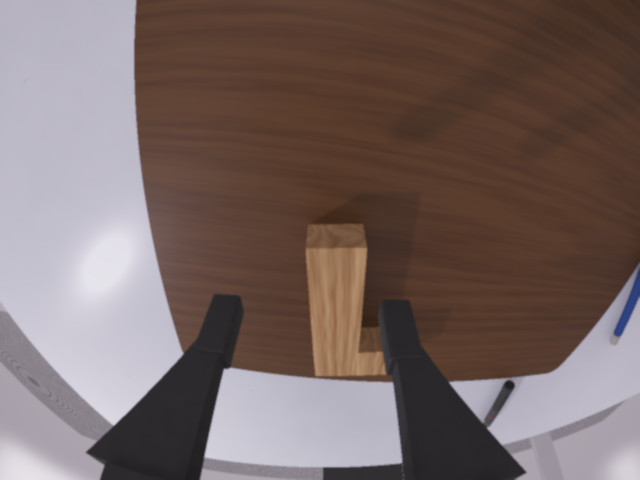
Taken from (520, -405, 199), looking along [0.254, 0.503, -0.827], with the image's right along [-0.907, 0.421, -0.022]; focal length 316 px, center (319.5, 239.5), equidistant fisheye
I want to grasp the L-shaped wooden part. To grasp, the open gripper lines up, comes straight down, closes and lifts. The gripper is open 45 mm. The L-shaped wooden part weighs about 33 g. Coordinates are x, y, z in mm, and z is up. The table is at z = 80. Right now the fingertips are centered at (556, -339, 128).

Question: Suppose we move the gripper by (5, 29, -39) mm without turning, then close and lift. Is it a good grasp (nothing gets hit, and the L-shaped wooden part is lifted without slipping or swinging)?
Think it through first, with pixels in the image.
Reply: Open fingertips: (284, 287) and (377, 289)
Their height above the table: 8 mm
Way in: clear.
The fingers overlap it by 10 mm from their tips.
Width at the pads: 23 mm
Once gripped, the pads press on it head-on.
Weight: about 33 g
Center of mass: (348, 323), 26 mm horizontally from the middle of where it's gripped
The pads can hold that.
Answer: Yes

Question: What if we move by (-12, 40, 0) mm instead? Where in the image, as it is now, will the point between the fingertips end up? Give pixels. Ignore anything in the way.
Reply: (380, 361)

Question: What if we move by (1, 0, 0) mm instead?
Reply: (306, 308)

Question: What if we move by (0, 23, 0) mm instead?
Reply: (338, 346)

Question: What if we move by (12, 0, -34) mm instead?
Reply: (289, 255)

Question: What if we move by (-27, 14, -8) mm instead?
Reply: (396, 295)

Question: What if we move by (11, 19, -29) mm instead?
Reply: (309, 294)

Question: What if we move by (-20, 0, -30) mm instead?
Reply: (359, 235)
